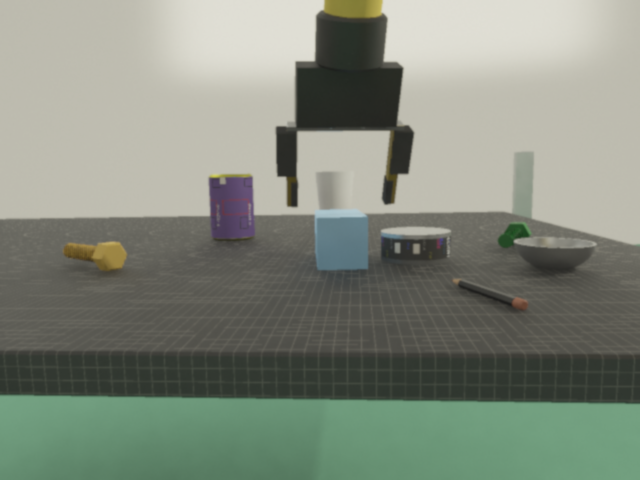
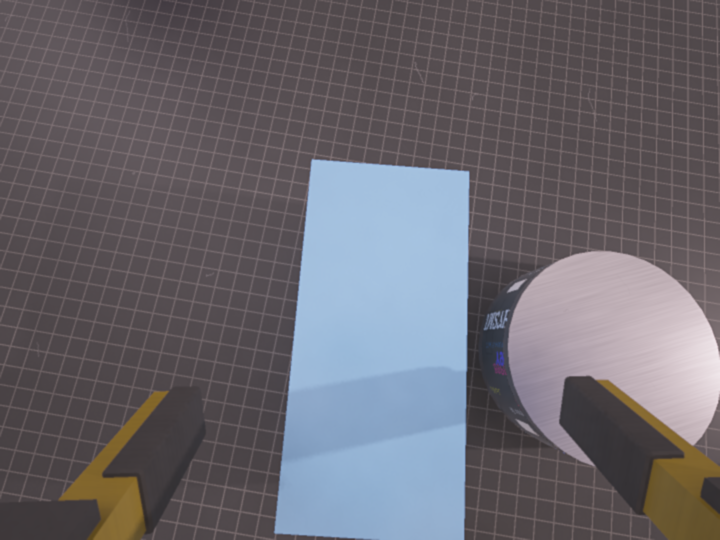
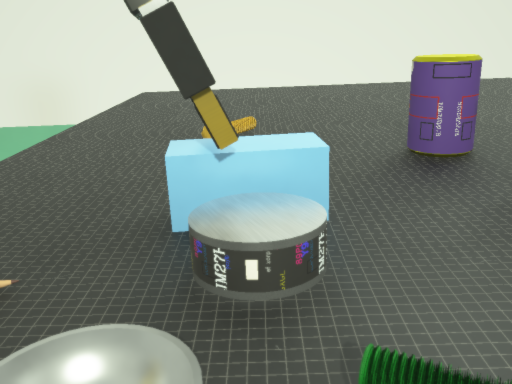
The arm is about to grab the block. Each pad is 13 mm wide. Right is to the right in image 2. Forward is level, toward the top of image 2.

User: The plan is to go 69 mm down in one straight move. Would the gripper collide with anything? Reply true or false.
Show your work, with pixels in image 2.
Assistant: Path of the gripper's tip: (385, 405) to (371, 382)
Height above the table: 72 mm to 4 mm
After 34 mm, a finger hits the can at (527, 404).
Answer: true
